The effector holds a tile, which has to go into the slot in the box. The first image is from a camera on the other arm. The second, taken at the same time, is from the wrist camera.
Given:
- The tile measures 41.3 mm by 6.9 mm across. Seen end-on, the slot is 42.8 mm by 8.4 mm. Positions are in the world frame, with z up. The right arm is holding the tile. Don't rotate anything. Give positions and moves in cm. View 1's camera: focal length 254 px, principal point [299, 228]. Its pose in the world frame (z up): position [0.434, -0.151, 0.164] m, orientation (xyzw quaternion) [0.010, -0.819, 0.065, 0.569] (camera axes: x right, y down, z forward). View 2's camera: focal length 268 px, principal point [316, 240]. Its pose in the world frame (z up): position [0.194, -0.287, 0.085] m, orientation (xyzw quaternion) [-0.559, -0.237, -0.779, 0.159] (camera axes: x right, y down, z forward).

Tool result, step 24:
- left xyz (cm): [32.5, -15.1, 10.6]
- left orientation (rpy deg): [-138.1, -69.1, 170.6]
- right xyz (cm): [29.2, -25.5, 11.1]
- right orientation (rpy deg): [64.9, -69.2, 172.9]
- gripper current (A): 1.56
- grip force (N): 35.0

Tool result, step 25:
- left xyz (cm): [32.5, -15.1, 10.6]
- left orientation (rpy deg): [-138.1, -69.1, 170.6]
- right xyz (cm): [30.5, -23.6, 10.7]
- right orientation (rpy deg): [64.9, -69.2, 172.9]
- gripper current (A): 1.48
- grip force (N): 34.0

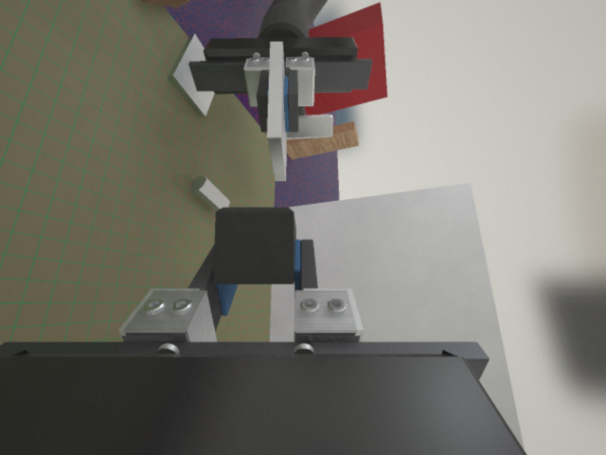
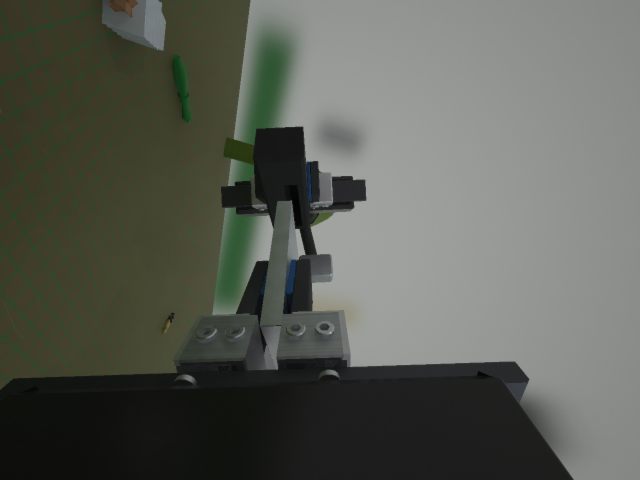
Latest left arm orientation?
[-138.1, -69.1, 170.6]
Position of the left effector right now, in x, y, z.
[32.5, -15.1, 10.6]
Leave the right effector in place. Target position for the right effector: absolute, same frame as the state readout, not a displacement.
[30.5, -23.6, 10.7]
